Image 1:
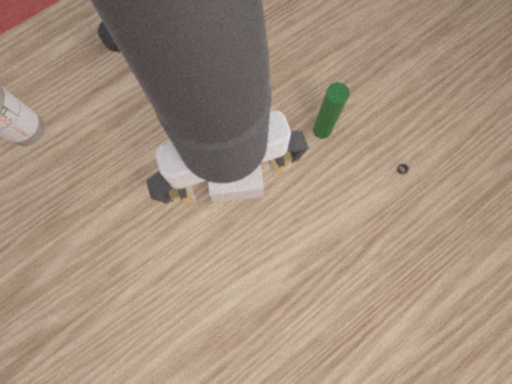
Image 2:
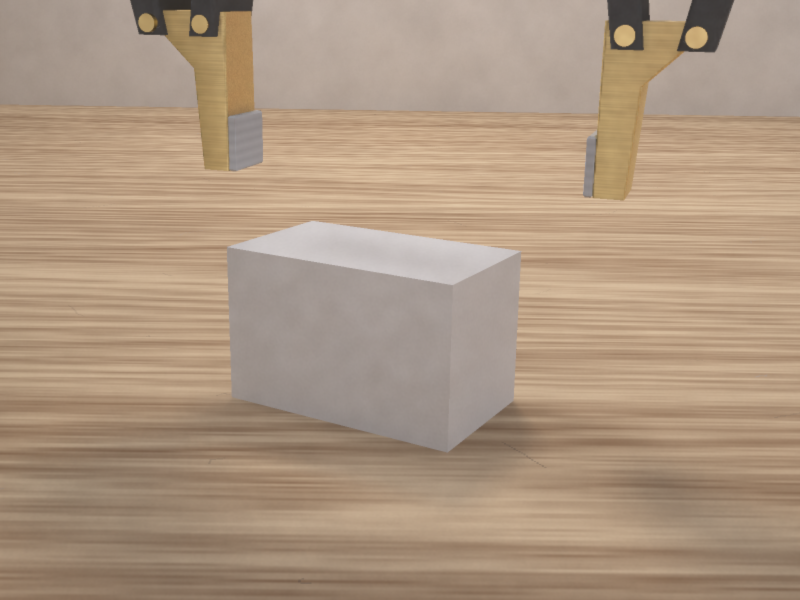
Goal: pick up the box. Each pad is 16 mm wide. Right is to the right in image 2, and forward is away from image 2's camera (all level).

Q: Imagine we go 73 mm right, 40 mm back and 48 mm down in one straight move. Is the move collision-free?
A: No
